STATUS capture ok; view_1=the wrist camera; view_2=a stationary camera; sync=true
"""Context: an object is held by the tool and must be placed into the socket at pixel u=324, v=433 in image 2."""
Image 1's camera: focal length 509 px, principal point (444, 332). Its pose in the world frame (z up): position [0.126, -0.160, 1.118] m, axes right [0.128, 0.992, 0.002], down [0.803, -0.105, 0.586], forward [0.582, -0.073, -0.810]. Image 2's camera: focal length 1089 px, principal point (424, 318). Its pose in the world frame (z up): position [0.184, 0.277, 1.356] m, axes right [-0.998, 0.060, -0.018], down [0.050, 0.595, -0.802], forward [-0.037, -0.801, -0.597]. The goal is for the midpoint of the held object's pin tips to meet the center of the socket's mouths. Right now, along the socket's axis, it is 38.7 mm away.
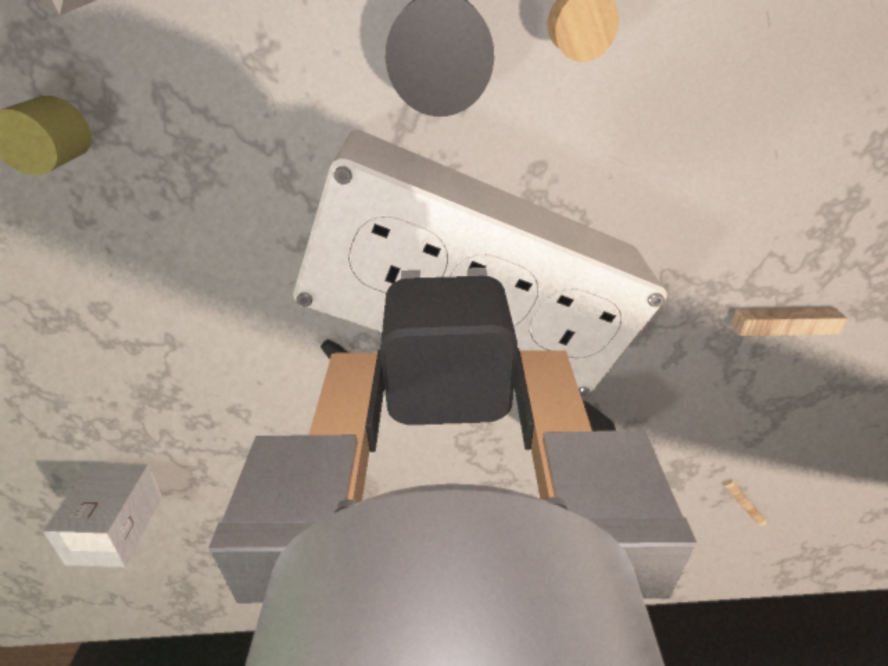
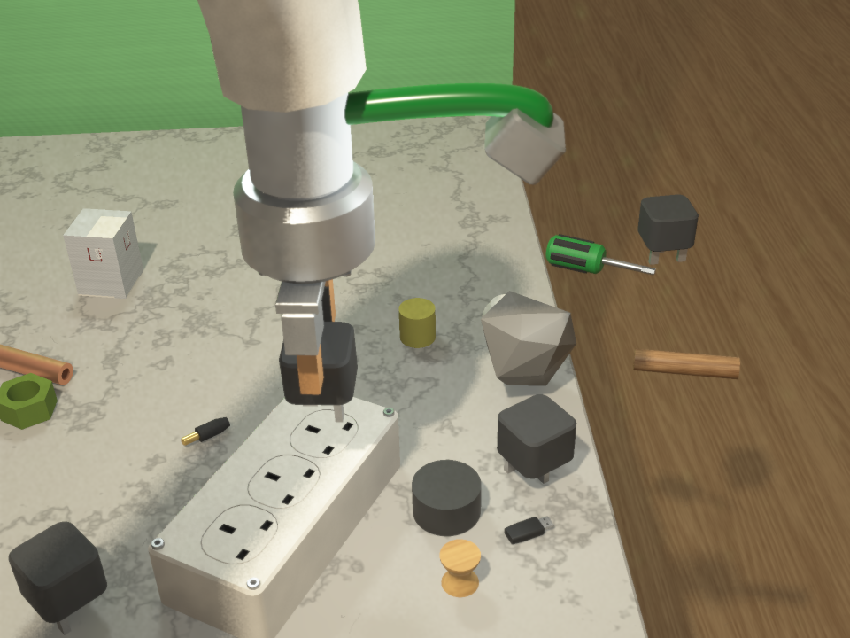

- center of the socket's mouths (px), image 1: (398, 260)
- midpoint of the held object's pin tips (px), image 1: (444, 297)
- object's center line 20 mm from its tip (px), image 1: (446, 331)
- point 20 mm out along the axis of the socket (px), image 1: (394, 284)
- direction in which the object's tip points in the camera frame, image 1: [-0.03, -0.60, 0.80]
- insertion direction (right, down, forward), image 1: [0.00, -0.59, 0.81]
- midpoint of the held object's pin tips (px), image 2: (324, 404)
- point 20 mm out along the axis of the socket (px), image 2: (321, 407)
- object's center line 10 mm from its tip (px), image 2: (322, 390)
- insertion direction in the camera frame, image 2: [0.02, 0.80, 0.60]
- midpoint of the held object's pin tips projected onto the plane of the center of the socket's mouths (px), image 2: (329, 456)
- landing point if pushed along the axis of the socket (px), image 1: (444, 247)
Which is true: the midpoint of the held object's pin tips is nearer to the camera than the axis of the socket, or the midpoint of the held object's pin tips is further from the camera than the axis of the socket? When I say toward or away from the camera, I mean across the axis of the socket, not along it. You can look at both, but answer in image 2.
nearer
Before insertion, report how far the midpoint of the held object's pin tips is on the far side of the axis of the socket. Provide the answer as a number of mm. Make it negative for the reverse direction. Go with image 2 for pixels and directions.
-19.7
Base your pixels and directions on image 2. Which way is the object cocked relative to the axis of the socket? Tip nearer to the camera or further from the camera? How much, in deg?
further, 1.7°
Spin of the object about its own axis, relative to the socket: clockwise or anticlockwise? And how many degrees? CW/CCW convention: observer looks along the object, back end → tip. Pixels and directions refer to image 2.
anticlockwise, 23.9°
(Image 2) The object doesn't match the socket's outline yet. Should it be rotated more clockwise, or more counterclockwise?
It should be rotated more clockwise.
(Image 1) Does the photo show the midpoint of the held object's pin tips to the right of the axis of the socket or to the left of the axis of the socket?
right
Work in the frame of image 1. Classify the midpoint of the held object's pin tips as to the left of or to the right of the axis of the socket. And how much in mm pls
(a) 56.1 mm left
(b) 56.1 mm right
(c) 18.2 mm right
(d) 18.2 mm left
c
